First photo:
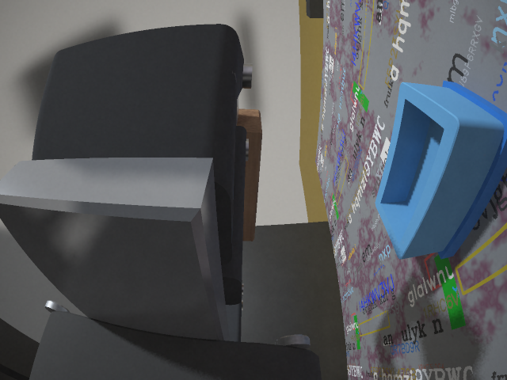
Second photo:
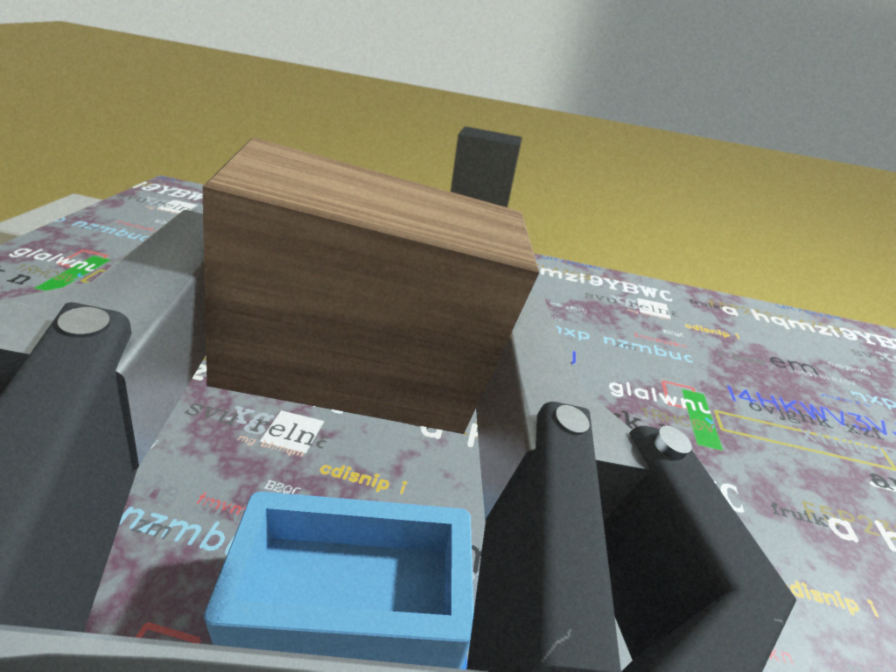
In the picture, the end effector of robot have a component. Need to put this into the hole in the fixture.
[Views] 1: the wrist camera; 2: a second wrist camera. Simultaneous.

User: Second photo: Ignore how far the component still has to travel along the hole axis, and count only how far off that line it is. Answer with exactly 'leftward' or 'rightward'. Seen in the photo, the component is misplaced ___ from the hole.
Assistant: leftward
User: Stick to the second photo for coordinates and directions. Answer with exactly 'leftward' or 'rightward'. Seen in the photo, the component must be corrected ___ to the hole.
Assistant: rightward
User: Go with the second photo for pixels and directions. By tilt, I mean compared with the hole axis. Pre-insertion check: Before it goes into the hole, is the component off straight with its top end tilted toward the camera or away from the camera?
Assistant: Its top end is tilted 3.3° toward the camera.
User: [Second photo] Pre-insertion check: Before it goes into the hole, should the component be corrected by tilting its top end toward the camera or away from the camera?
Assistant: Its top end should be tilted 3.3° away from the camera.
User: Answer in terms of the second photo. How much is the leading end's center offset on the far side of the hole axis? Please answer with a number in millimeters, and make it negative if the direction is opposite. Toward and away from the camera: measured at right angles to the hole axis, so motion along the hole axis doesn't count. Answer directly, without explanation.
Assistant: 6.7
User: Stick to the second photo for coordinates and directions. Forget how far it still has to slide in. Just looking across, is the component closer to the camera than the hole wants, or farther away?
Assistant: farther away
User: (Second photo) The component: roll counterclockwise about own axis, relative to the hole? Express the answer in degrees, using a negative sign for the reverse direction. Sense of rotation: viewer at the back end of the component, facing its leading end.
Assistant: 1.4
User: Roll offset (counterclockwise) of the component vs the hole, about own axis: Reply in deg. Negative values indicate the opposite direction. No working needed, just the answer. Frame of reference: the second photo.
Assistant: 1.4
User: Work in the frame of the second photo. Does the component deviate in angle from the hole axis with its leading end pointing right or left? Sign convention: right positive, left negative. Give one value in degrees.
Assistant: -8.4
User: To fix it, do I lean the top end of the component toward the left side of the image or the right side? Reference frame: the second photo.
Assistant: Left side
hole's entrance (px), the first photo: (406, 175)
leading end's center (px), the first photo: (257, 179)
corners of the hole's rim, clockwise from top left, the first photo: (405, 98), (444, 128), (398, 243), (380, 203)
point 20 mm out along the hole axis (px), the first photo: (359, 178)
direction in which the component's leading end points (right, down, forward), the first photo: [1.00, 0.03, 0.04]
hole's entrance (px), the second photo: (352, 558)
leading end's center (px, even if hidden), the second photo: (349, 376)
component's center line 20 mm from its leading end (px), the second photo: (366, 296)
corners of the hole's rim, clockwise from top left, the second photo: (265, 508), (451, 523), (451, 615), (233, 600)
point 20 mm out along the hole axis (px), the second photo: (353, 512)
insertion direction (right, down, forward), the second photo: [-0.13, 0.80, 0.59]
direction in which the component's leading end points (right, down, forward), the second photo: [-0.28, 0.75, 0.59]
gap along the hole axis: 56.8 mm
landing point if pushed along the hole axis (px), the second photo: (346, 535)
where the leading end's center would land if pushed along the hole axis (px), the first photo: (397, 171)
